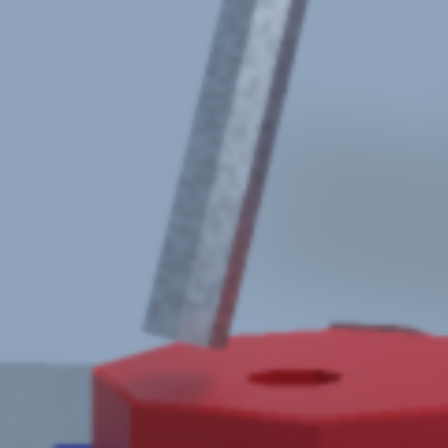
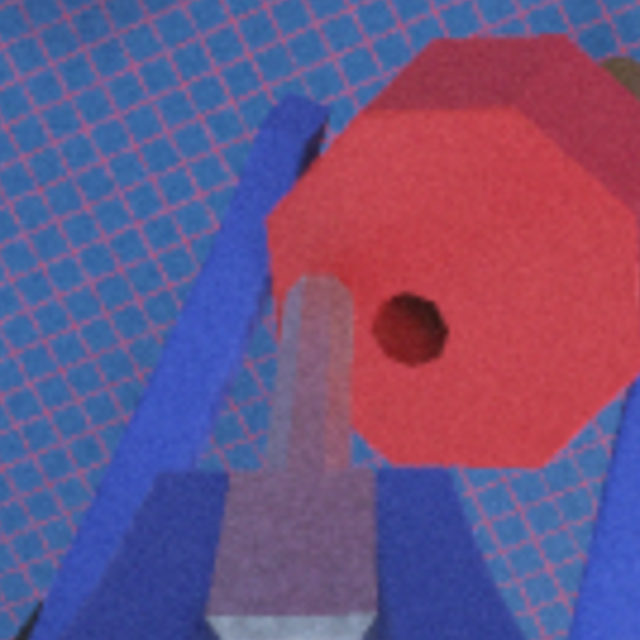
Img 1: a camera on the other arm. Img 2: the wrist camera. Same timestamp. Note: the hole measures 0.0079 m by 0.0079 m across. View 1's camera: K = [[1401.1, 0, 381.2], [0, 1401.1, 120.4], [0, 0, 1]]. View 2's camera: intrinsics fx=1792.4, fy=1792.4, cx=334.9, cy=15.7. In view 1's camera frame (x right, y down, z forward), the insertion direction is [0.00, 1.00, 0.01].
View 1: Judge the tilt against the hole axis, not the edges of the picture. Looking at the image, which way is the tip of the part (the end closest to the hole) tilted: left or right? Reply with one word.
left
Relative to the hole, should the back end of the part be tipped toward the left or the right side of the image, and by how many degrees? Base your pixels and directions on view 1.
Toward the left side, 13 degrees
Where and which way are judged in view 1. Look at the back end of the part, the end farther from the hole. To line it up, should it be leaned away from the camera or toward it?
Toward it
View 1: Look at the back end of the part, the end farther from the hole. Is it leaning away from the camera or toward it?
Away
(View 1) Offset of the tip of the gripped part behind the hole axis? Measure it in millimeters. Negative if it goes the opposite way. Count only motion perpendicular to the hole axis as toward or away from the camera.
1.2
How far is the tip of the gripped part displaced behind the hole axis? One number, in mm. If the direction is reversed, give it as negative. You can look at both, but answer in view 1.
1.2
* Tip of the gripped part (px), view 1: (183, 340)
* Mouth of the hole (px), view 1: (294, 377)
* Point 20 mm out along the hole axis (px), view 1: (294, 144)
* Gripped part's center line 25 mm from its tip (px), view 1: (251, 59)
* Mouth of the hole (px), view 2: (410, 330)
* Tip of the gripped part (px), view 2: (319, 306)
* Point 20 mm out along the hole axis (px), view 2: (363, 406)
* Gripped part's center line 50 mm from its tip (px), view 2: (306, 504)
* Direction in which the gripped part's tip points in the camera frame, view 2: [0.01, -0.15, 0.99]
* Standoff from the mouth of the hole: 3.2 mm
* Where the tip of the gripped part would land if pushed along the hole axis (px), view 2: (327, 295)
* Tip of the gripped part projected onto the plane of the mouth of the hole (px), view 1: (183, 377)
